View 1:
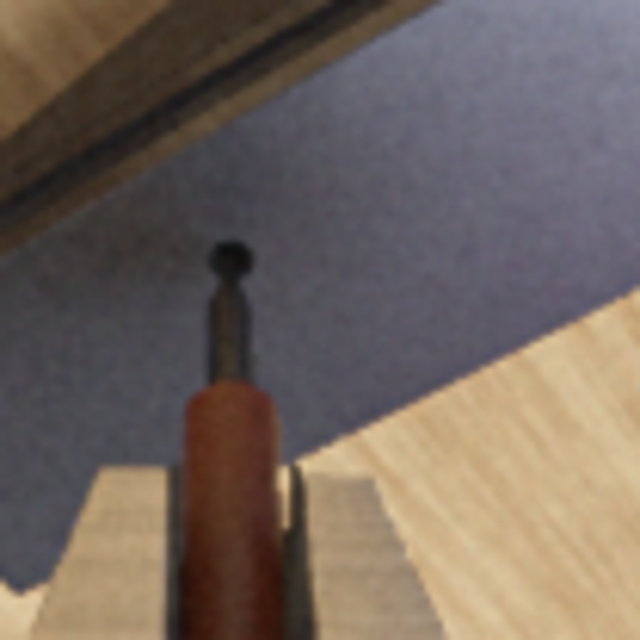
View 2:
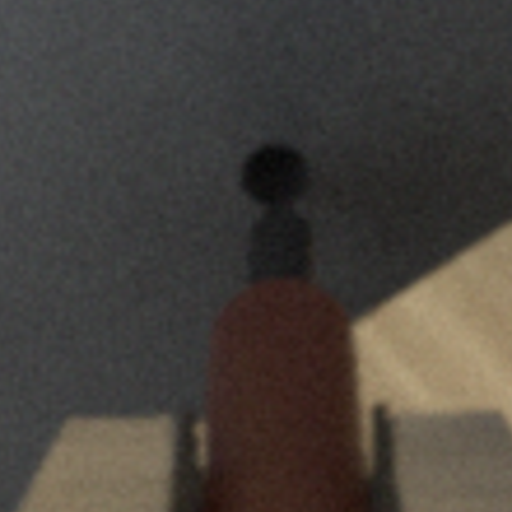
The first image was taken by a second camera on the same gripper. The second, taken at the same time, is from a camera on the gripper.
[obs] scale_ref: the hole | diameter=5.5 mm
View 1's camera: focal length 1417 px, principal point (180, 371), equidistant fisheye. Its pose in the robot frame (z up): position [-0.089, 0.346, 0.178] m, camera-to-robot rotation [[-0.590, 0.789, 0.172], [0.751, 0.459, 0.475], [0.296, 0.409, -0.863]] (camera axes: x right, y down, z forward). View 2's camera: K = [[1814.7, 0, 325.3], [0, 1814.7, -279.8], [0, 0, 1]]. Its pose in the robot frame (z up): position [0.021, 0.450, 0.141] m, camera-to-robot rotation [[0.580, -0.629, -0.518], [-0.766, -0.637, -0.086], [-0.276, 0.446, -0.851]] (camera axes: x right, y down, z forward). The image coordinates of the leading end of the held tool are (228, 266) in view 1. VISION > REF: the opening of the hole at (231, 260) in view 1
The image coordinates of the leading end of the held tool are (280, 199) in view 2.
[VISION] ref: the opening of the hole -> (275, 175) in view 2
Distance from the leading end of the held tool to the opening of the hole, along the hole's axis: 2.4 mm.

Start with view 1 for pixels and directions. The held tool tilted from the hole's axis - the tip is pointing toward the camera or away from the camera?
Toward

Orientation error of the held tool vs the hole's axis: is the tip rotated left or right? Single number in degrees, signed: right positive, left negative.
1

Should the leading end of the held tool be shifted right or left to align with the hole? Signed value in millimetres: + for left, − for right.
-0.3
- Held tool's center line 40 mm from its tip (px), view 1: (231, 556)
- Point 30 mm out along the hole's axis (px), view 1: (236, 438)
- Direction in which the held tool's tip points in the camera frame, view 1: [0.02, -0.69, 0.72]
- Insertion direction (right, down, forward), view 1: [0.01, -0.62, 0.79]
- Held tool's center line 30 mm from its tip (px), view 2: (283, 408)
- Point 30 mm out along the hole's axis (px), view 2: (276, 419)
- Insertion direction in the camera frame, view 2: [-0.03, -0.25, 0.97]
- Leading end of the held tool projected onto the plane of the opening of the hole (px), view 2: (279, 184)
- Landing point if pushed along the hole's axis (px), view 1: (228, 254)
